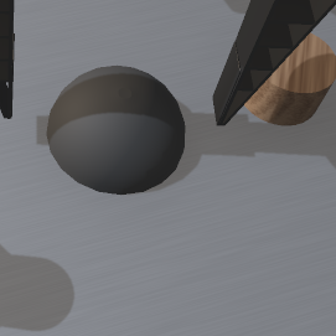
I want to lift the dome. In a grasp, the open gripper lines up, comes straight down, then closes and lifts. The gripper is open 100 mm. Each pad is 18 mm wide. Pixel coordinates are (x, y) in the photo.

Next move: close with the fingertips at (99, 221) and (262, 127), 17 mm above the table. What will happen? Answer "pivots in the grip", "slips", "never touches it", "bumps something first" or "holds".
never touches it
